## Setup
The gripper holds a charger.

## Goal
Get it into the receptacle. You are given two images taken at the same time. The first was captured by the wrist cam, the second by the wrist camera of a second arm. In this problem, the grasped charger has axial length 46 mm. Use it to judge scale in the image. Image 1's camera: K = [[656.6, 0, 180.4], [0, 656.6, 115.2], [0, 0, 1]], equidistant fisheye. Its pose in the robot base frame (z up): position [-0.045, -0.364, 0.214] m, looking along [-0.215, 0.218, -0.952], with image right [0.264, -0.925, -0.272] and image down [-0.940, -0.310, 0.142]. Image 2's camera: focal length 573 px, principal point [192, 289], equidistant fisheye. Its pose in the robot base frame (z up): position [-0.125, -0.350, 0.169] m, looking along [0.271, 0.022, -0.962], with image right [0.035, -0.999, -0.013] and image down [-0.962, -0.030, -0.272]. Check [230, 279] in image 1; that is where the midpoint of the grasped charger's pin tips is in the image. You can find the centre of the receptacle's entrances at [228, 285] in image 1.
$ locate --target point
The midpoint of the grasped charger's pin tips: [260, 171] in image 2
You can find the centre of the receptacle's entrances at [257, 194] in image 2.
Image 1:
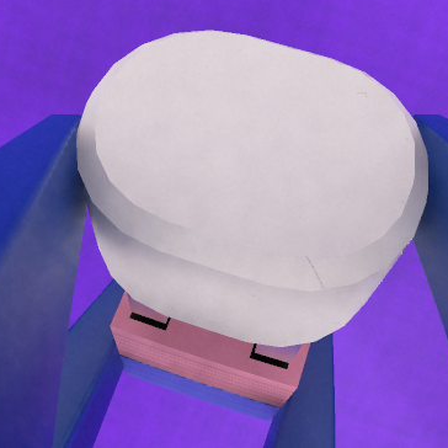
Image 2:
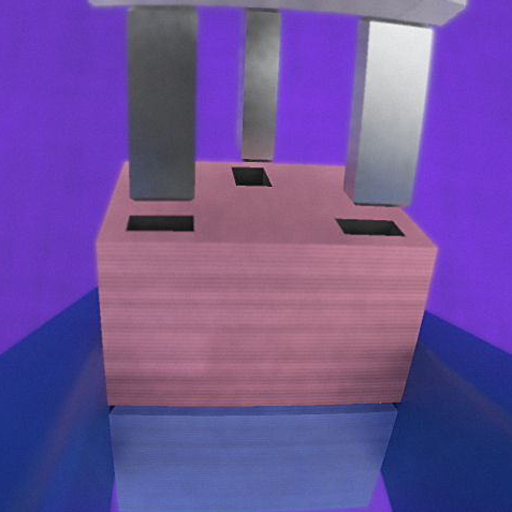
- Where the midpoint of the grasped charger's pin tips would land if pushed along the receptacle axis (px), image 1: [229, 285]
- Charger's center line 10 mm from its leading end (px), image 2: [265, 86]
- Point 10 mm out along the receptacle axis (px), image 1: [232, 264]
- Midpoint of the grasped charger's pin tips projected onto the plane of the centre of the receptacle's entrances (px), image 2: [259, 194]
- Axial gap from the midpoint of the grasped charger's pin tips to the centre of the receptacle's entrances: 2.9 mm
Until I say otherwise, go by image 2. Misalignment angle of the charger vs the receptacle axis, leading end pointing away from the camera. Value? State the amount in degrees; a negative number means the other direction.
0.0
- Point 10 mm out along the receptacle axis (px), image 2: [262, 111]
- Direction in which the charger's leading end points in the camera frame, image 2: [-0.02, 0.88, 0.47]
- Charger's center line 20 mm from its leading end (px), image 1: [239, 231]
